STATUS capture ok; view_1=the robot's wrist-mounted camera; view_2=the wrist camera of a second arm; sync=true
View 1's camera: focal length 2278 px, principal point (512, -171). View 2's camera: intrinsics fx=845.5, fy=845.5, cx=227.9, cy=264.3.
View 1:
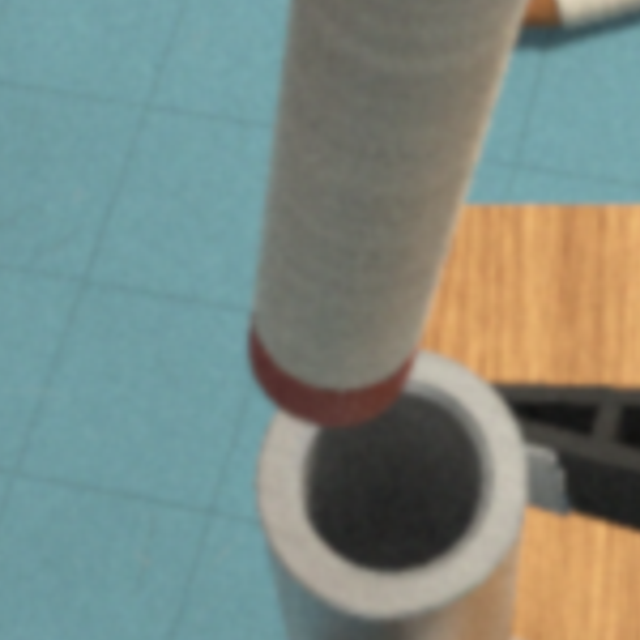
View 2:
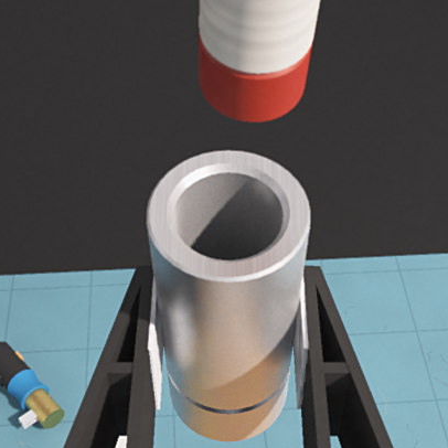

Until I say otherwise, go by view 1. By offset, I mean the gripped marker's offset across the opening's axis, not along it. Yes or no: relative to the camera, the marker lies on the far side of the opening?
Yes
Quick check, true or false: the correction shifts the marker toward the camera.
True
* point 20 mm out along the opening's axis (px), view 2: (228, 105)
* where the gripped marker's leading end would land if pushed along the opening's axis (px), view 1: (339, 424)
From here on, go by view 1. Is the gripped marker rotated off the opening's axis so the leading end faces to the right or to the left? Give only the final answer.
left
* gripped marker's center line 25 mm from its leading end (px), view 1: (358, 219)
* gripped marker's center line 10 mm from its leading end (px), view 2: (256, 25)
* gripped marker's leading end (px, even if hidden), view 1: (330, 349)
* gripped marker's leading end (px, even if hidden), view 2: (251, 84)
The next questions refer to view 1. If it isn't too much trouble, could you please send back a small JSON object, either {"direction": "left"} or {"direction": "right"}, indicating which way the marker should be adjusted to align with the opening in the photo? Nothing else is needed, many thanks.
{"direction": "right"}
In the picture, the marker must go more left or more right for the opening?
More right
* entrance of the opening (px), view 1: (391, 476)
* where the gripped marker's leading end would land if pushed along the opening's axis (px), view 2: (248, 179)
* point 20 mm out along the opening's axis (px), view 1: (386, 396)
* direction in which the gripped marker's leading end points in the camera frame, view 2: [-0.03, 0.46, 0.89]
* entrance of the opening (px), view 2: (228, 210)
